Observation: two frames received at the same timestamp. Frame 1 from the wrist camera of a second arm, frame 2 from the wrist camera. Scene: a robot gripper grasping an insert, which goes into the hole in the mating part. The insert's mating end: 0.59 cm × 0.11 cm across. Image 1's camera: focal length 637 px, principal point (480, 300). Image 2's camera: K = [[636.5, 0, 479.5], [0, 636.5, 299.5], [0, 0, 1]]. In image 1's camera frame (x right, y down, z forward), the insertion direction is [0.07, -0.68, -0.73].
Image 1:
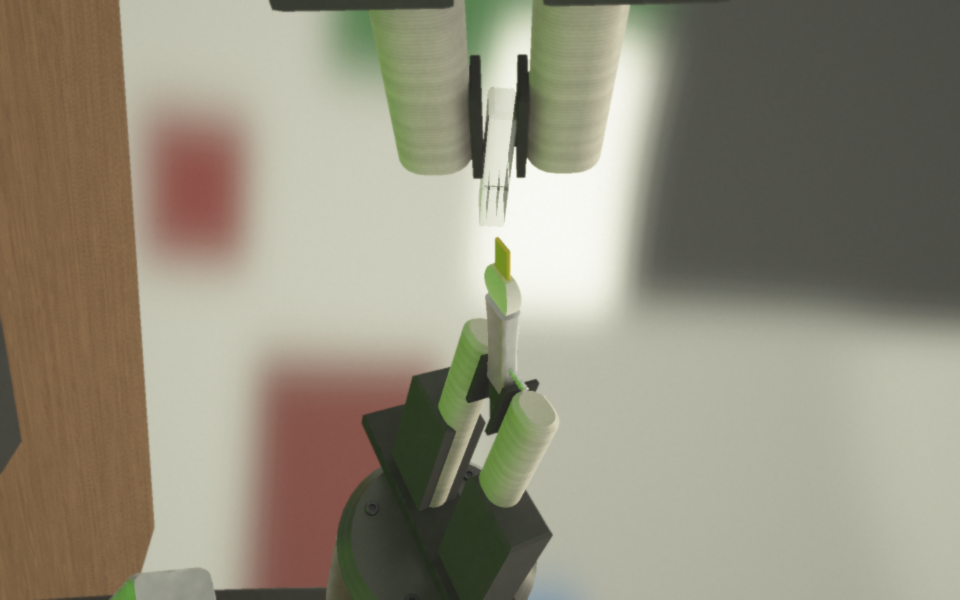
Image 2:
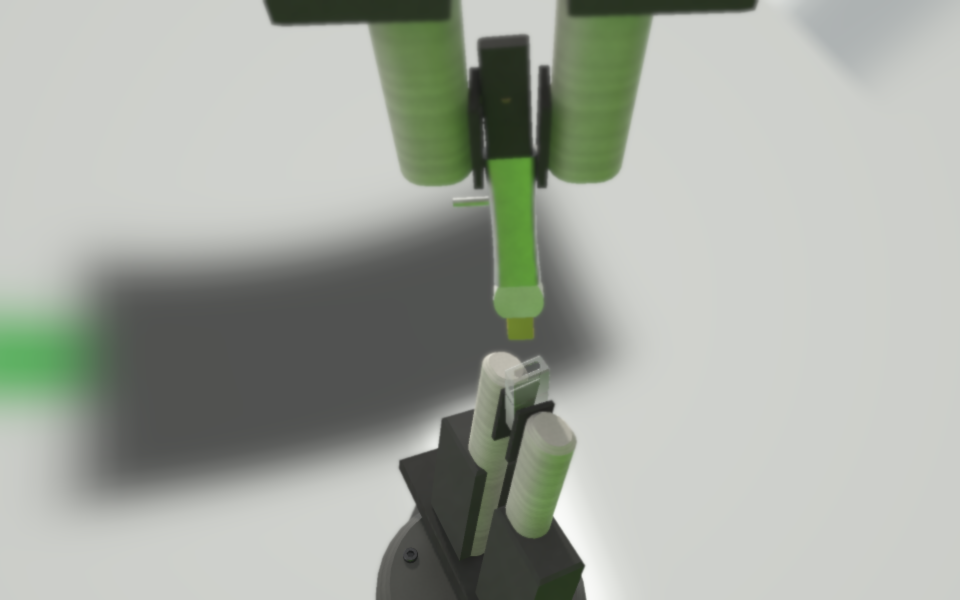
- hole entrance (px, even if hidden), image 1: (491, 211)
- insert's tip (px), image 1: (502, 244)
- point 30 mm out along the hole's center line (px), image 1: (479, 314)
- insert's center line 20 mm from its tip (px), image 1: (502, 310)
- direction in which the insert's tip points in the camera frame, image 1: [-0.02, -0.69, -0.73]
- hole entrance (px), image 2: (527, 369)
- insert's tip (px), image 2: (521, 338)
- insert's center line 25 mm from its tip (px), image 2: (515, 252)
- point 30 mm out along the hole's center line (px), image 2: (529, 280)
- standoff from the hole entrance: 8.3 mm
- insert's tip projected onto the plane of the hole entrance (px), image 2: (520, 360)
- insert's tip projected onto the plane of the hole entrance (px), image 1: (506, 212)

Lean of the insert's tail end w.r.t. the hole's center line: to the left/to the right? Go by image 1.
right

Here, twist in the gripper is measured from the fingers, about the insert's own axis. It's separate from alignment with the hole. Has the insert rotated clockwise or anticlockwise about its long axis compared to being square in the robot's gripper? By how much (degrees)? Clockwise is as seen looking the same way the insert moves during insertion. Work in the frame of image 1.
0°

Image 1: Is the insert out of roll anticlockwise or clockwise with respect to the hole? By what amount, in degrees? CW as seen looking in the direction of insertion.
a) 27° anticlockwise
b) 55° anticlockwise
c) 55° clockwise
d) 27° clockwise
d

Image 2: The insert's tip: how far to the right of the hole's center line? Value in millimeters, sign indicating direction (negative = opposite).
-1.6

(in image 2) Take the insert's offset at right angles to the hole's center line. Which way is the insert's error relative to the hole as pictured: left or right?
Left

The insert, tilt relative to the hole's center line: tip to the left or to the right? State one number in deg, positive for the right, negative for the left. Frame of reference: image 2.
3

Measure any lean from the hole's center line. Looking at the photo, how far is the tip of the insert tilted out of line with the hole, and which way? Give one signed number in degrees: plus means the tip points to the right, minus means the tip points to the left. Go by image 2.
3°
